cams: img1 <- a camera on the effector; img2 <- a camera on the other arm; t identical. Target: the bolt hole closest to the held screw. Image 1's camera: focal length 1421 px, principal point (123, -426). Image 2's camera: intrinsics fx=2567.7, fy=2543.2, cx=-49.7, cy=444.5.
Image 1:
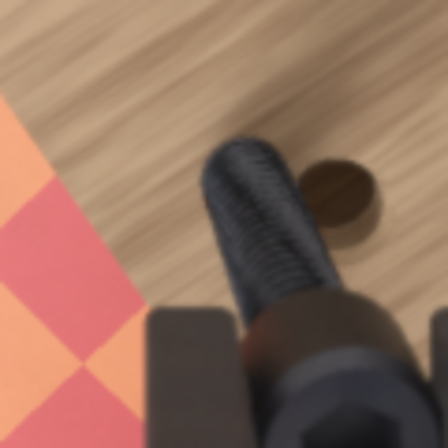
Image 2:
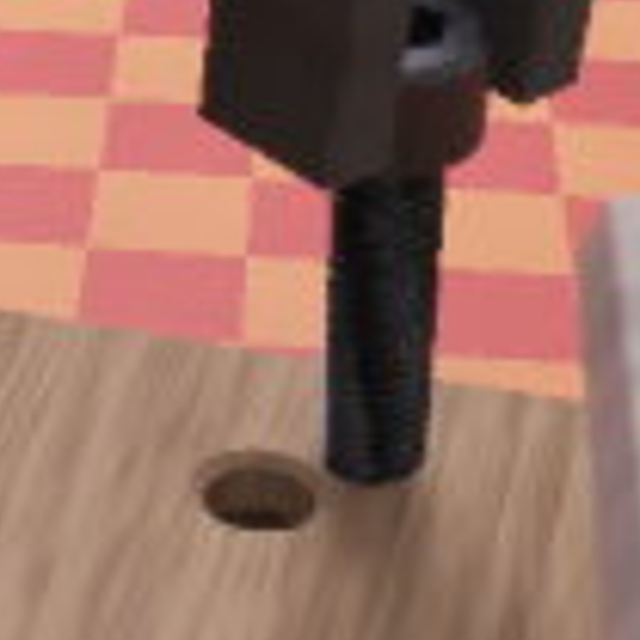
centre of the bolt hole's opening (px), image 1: (338, 209)
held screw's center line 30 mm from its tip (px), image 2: (385, 235)
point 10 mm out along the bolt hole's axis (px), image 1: (350, 250)
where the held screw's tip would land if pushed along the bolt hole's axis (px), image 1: (243, 172)
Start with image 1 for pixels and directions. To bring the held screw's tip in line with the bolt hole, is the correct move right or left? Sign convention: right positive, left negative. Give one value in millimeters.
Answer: 10.9
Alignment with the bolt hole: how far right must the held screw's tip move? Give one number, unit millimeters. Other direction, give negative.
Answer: 10.9
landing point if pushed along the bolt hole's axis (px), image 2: (371, 468)
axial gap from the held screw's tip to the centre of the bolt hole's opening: 1.9 mm
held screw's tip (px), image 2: (372, 455)
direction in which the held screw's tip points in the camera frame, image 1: [-0.09, -0.03, 1.00]
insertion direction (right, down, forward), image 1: [0.00, -0.05, 1.00]
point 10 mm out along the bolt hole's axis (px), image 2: (265, 415)
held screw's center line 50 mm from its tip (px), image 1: (338, 420)
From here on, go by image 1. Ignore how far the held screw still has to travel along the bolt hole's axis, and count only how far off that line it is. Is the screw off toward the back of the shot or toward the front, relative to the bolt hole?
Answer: Toward the front
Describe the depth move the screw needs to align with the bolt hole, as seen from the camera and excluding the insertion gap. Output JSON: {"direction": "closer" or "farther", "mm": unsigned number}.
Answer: {"direction": "farther", "mm": 7.8}
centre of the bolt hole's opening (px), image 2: (259, 489)
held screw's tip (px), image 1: (244, 178)
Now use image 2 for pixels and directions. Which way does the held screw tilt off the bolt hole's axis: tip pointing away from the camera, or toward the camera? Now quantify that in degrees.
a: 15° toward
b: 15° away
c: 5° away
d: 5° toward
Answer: c
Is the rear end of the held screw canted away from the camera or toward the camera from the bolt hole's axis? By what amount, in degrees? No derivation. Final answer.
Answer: toward, 5°
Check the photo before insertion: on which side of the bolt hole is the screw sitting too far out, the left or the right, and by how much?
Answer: The right, 12.0 mm
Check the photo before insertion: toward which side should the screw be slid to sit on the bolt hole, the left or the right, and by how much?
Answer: The left, 12.0 mm
